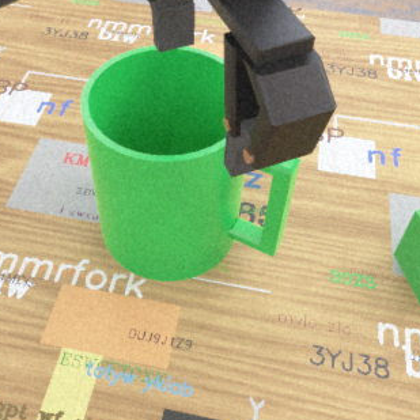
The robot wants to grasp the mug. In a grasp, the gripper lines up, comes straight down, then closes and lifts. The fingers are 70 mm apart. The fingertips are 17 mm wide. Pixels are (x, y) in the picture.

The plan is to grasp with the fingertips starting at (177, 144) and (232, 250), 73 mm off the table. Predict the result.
It's held firmly, and lifts cleanly.
